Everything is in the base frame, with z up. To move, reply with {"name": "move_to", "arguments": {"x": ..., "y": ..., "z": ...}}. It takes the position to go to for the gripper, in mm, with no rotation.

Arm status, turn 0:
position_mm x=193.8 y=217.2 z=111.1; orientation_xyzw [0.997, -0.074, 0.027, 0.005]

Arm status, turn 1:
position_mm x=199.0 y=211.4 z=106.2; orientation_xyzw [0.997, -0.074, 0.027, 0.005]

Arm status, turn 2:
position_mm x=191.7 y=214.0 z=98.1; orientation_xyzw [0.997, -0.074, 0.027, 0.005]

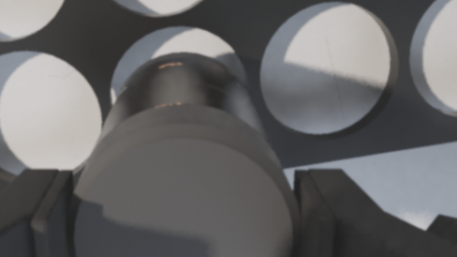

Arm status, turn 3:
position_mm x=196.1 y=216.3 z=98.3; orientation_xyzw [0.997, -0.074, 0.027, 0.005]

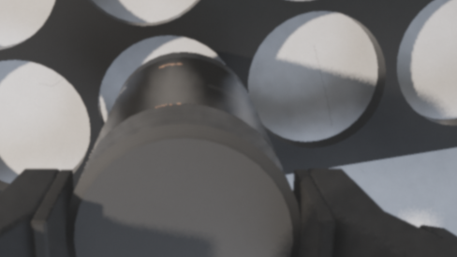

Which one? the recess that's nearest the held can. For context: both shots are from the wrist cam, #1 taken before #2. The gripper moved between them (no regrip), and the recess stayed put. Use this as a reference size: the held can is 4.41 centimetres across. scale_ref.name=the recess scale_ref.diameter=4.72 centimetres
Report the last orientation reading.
[0.997, -0.074, 0.027, 0.005]
